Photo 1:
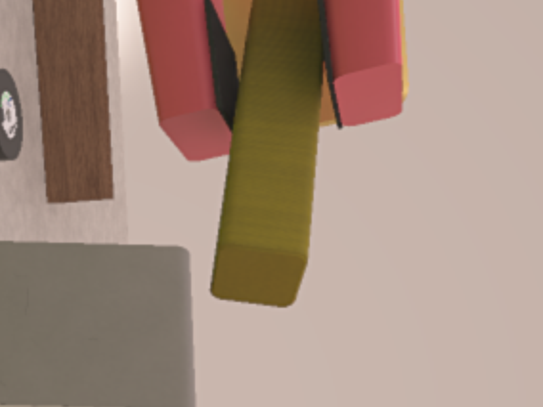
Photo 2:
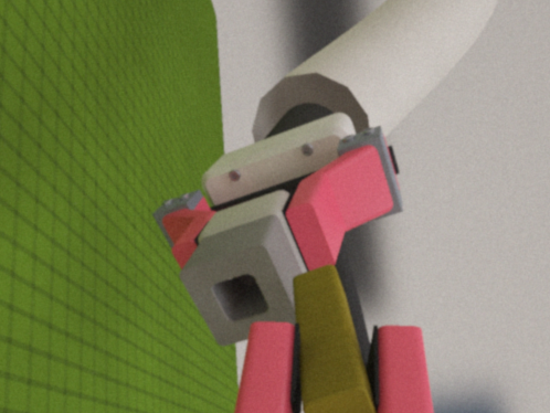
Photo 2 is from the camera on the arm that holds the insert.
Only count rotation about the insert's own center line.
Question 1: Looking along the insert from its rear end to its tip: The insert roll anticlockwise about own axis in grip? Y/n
yes
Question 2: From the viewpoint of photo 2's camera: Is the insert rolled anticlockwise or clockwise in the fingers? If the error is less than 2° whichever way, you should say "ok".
anticlockwise
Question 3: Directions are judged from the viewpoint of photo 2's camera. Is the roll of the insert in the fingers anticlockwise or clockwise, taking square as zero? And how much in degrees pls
20° anticlockwise
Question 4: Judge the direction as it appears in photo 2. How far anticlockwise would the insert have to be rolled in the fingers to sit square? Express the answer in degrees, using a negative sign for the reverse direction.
-20
